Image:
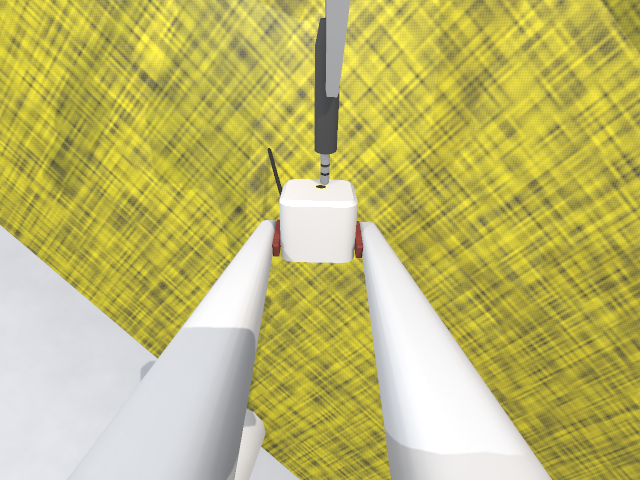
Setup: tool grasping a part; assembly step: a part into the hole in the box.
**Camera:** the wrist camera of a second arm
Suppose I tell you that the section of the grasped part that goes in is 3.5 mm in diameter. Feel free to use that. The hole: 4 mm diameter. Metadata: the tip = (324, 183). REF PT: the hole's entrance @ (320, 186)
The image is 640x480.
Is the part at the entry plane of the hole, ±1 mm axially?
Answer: Yes
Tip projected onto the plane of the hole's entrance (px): (324, 184)
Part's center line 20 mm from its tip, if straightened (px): (326, 130)
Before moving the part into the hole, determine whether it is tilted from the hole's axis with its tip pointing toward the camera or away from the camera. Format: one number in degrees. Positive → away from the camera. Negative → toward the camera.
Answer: +11
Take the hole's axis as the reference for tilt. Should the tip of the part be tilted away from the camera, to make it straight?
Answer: No
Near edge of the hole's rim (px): (320, 188)
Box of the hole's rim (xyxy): [315, 185, 326, 188]
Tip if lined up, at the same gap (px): (320, 185)
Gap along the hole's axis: 0 mm
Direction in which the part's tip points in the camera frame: [-0.02, 0.79, 0.62]
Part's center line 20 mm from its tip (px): (325, 133)
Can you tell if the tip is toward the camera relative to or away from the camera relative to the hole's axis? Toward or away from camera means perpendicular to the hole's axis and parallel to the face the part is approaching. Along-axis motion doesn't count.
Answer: Away
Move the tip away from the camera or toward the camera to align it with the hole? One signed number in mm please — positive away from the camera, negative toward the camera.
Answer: -3
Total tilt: 11 degrees
